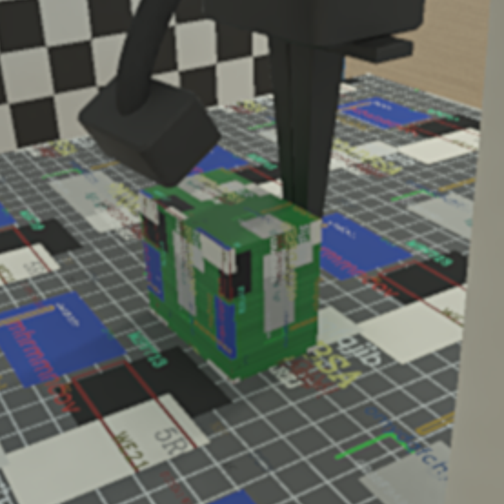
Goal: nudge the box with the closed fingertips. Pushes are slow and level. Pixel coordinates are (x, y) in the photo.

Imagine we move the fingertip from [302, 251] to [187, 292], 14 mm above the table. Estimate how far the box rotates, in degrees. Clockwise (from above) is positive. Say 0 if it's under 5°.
-38
